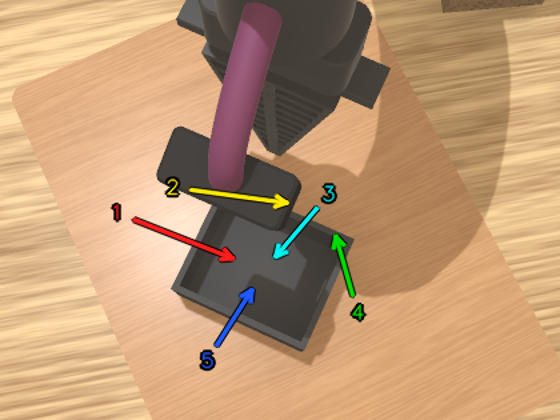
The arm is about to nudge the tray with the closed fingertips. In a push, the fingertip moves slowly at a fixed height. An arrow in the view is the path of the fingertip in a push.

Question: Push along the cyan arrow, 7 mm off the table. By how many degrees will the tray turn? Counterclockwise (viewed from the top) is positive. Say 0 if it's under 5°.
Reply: 0
